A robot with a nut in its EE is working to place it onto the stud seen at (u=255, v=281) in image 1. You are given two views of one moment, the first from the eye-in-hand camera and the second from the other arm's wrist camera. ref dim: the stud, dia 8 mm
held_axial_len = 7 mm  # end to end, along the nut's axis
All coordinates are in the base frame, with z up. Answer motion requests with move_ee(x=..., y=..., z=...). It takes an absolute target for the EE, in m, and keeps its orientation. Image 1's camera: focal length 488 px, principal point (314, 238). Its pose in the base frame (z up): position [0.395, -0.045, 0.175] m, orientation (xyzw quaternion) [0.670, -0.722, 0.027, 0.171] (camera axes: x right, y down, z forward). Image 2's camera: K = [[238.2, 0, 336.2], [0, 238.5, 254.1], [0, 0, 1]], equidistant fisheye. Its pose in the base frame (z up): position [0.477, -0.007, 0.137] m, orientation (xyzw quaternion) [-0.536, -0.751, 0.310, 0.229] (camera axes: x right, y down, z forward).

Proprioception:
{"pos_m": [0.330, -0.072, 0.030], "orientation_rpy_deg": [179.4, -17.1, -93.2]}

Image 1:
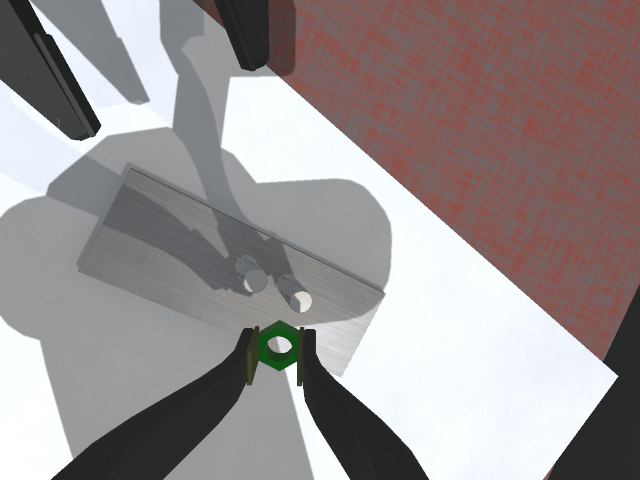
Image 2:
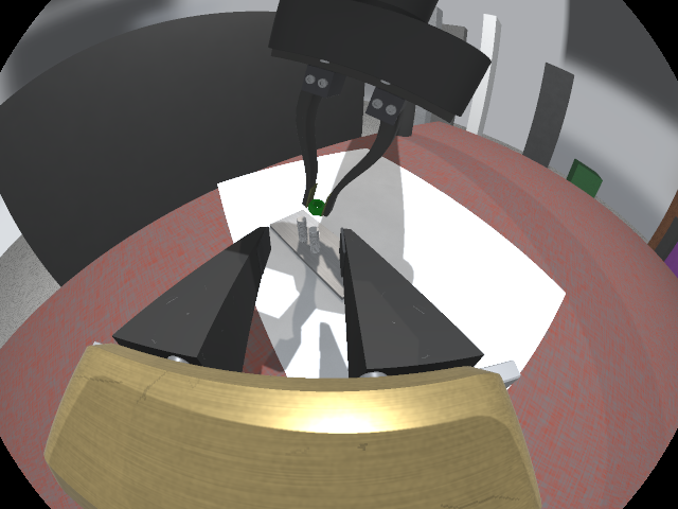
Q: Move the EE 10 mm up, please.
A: move_ee(x=0.330, y=-0.072, z=0.040)
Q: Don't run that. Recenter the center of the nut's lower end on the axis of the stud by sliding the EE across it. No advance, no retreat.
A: move_ee(x=0.350, y=-0.066, z=0.030)
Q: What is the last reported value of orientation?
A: [179.4, -17.1, -93.2]
